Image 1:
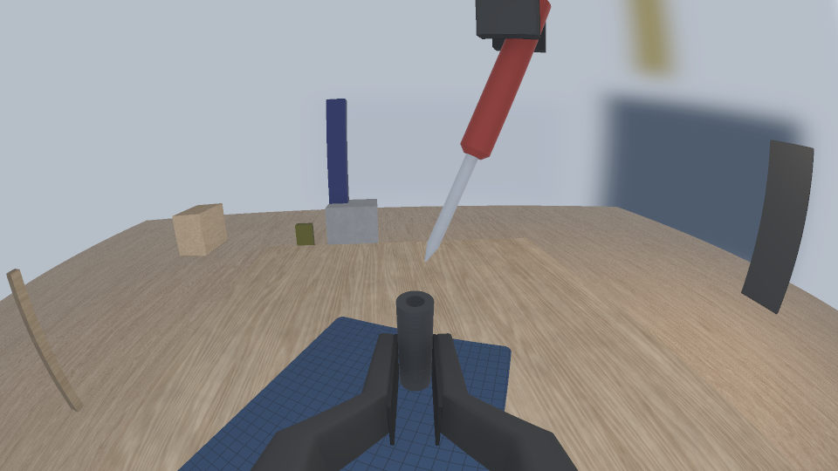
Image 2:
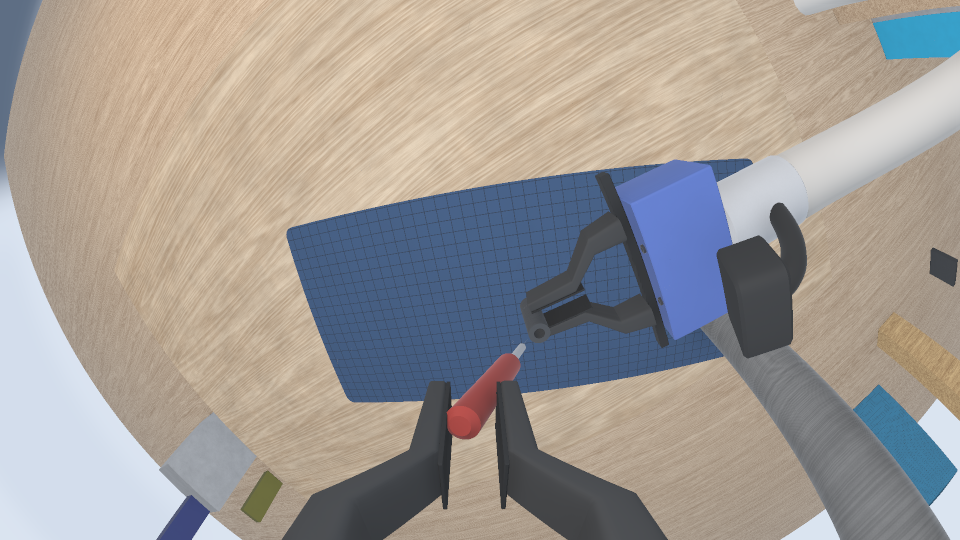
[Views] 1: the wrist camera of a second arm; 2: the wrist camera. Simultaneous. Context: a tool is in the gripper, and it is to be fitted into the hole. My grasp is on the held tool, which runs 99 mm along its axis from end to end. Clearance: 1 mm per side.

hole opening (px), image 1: (415, 301)
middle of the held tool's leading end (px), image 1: (425, 261)
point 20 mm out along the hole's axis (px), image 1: (414, 243)
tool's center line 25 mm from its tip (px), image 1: (457, 190)
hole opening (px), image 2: (539, 333)
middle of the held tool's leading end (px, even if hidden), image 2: (523, 344)
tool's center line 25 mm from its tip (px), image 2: (514, 356)
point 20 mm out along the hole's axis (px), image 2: (546, 352)
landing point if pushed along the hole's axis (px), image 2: (521, 336)
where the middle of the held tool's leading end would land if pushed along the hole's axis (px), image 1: (425, 285)
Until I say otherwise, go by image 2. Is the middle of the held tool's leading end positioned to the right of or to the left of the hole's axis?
left
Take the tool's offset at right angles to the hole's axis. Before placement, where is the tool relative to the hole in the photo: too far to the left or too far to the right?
It's too far to the left.
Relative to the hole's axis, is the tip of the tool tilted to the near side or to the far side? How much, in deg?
21 degrees to the far side
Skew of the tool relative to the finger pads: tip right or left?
right
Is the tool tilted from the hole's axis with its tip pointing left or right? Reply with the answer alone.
right
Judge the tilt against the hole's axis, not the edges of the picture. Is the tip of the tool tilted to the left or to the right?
The tip is tilted to the right.
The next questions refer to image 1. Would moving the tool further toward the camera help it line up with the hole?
Yes
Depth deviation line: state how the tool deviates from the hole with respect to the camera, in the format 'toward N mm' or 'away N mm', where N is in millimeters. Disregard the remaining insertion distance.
away 9 mm
